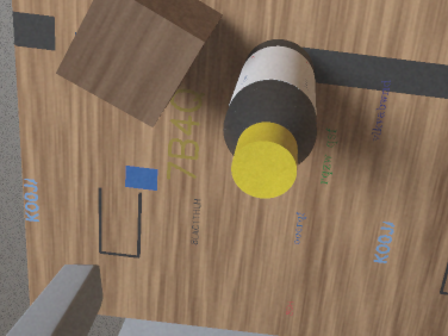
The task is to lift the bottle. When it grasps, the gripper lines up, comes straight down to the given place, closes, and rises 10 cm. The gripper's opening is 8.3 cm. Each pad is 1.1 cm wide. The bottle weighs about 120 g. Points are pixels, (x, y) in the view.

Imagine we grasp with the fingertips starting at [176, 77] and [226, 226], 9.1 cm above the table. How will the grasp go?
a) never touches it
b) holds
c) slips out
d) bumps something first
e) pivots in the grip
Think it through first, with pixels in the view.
Way in: clear.
Between the pads: nothing. They close 1.0 cm to the side of it.
Answer: a
